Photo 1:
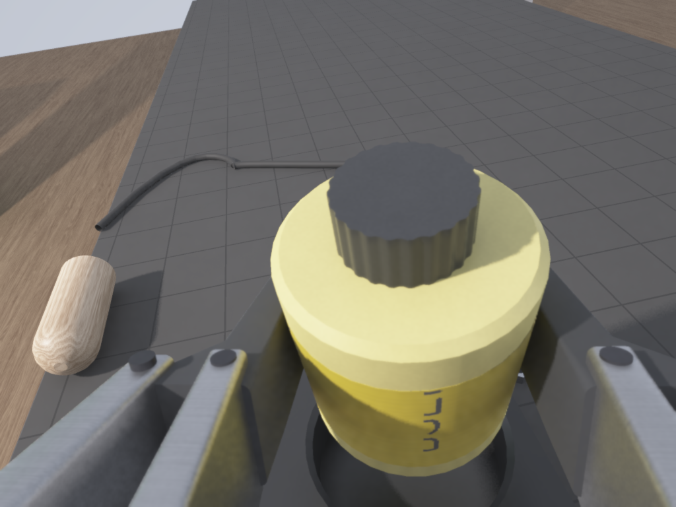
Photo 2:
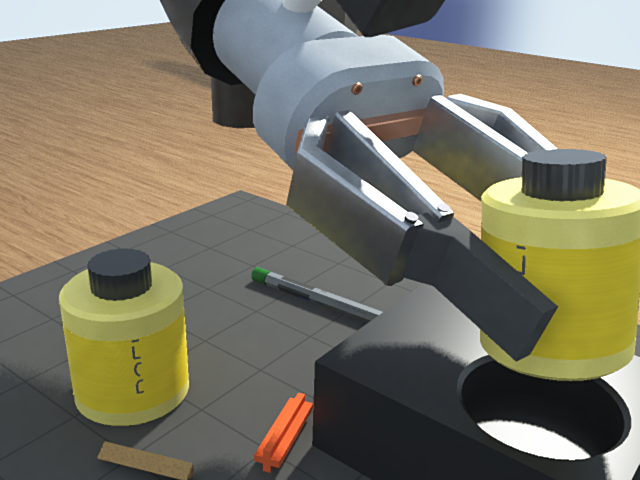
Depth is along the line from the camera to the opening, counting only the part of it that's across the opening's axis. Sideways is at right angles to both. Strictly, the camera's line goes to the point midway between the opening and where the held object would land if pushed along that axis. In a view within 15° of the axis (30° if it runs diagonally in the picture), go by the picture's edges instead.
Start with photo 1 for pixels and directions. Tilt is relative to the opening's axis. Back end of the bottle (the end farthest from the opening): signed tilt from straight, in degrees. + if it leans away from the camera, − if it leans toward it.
-9.2°
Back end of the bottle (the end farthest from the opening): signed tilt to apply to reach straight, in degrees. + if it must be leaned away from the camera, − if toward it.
9.2°
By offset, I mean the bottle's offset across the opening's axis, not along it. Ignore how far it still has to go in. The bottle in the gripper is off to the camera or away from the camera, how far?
Away from the camera, 1.5 mm.
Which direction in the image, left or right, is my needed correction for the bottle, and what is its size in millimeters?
Left, 1.3 mm
